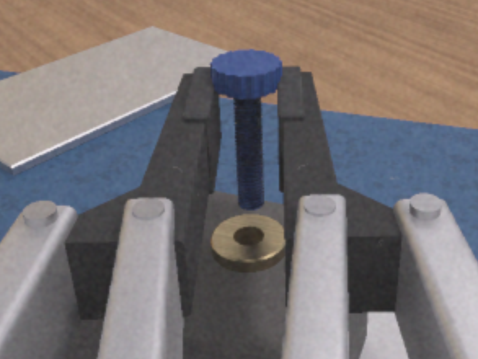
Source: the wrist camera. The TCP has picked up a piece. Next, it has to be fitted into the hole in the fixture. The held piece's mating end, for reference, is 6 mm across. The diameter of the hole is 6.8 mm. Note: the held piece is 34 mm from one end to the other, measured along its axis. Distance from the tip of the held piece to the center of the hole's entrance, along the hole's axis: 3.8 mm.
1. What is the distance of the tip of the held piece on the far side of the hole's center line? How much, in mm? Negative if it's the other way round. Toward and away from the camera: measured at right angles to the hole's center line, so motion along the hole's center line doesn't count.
6.7

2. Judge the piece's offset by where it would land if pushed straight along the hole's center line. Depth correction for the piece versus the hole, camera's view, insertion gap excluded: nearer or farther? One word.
nearer

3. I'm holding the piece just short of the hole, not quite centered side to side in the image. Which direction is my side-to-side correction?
Leftward.

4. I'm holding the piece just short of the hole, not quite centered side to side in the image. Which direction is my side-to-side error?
Rightward.
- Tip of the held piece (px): (251, 203)
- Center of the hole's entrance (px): (248, 235)
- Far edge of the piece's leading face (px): (250, 196)
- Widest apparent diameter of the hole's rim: 31 px
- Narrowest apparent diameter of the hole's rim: 19 px
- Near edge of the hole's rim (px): (249, 245)
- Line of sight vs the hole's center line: 52 degrees
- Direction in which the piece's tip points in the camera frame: [-0.01, 0.88, 0.48]
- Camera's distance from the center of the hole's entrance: 15.2 cm
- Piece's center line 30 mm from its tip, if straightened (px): (246, 81)
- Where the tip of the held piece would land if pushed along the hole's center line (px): (251, 217)
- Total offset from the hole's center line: 6.8 mm
